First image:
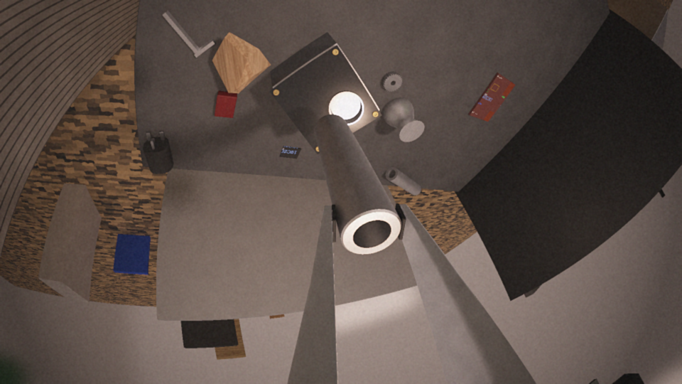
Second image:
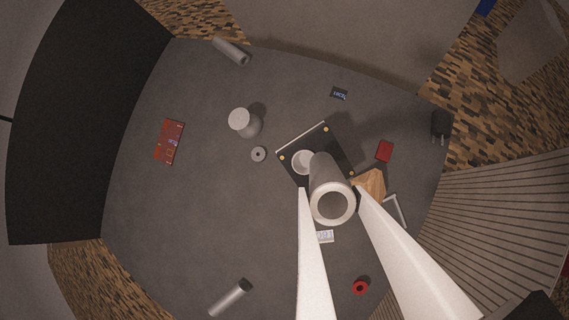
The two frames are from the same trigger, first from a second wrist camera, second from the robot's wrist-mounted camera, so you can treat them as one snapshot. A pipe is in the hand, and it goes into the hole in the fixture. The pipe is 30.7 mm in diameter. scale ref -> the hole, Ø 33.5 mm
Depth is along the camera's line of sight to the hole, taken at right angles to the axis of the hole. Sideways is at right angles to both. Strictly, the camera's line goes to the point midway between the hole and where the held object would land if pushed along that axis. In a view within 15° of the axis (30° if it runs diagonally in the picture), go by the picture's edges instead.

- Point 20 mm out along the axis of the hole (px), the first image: [347, 113]
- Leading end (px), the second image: [321, 163]
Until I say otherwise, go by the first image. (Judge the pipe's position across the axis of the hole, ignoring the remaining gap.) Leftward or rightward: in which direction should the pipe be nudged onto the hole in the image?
Rightward
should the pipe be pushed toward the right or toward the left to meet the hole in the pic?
toward the right
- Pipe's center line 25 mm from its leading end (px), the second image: [323, 168]
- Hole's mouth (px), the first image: [346, 108]
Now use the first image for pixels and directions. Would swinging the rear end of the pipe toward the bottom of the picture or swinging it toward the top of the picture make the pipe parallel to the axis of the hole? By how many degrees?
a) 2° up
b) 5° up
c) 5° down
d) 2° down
b
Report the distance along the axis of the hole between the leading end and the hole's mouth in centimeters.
Hard to tell from this far: roughly 2.40 to 5.10 cm. A closer look would help.
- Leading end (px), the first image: [331, 130]
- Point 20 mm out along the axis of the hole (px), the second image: [306, 166]
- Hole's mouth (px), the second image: [304, 162]
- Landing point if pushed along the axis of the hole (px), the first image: [330, 118]
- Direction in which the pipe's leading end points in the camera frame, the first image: [-0.17, -0.58, 0.80]
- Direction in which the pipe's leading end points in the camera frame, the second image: [0.14, -0.17, 0.98]
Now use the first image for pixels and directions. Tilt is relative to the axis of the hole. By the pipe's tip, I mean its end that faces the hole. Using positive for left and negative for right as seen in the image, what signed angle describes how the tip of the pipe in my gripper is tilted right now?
8°
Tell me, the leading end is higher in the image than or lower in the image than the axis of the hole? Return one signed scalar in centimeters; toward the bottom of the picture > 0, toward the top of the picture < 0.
1.00
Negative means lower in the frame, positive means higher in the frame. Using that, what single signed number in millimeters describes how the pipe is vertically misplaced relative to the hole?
-10.0 mm
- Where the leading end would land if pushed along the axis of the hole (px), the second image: [316, 155]
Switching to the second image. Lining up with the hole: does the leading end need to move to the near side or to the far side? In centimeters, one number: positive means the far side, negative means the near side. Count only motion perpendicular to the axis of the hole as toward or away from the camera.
0.08
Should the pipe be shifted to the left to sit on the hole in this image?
Yes
